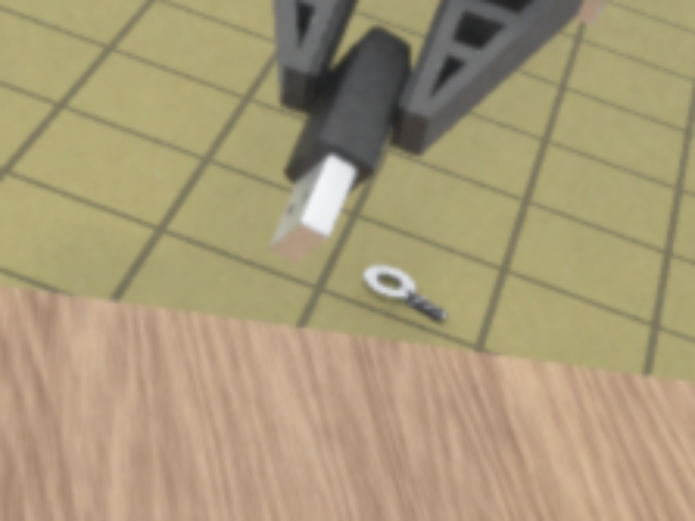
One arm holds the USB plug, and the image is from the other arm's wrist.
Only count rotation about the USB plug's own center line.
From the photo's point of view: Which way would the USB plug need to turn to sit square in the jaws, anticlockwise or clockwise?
Anticlockwise
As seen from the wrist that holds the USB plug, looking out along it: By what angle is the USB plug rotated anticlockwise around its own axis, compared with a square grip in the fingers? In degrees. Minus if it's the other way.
19
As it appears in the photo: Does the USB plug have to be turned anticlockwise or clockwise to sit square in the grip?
Anticlockwise
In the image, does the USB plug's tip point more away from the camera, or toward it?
Toward
